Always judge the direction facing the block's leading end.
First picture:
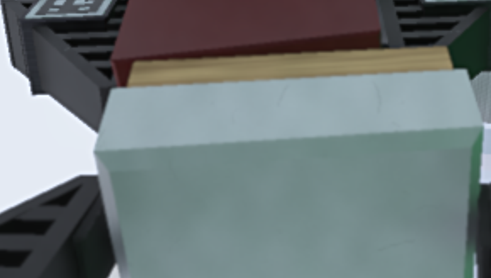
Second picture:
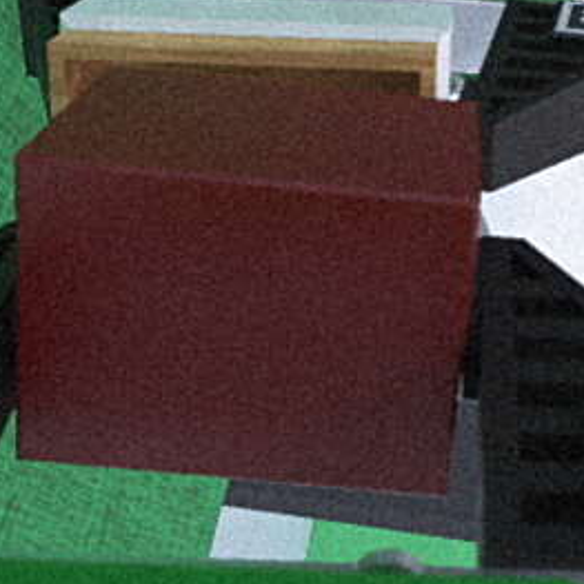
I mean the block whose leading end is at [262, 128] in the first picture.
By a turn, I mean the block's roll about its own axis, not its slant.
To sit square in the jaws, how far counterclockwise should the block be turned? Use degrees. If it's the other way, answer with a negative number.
-4

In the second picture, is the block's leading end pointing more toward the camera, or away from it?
away

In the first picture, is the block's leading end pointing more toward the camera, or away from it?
toward
